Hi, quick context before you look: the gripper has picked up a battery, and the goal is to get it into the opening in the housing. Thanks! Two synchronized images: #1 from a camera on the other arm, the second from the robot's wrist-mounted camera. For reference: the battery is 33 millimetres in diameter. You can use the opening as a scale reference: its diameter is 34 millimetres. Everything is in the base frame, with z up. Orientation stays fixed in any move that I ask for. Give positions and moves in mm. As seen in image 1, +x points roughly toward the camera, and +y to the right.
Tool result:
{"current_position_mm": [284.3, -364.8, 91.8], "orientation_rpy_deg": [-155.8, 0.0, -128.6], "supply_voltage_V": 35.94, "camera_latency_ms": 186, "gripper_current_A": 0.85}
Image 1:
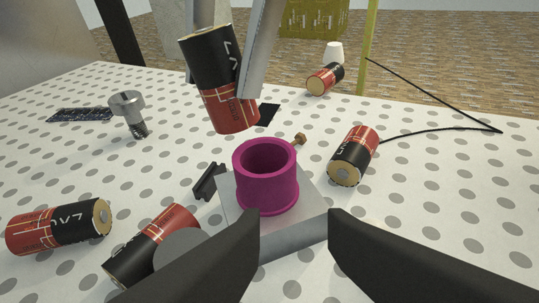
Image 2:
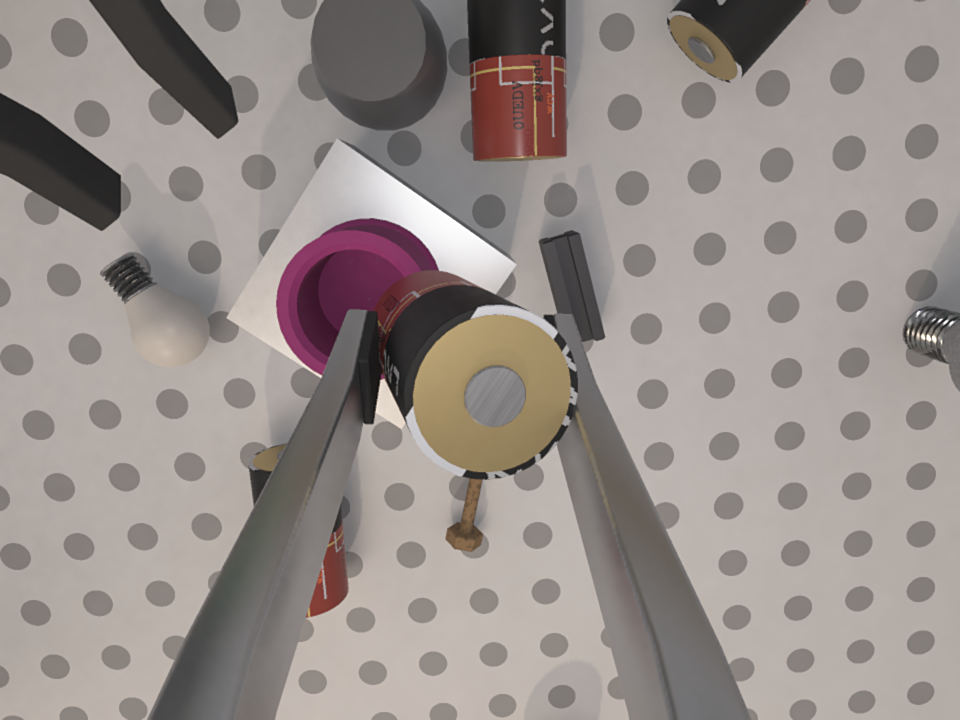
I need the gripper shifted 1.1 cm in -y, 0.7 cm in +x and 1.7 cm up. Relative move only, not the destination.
[7.0, -11.0, 17.0]

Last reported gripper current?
0.85 A

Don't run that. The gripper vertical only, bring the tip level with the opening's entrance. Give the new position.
[284.3, -364.8, 74.3]
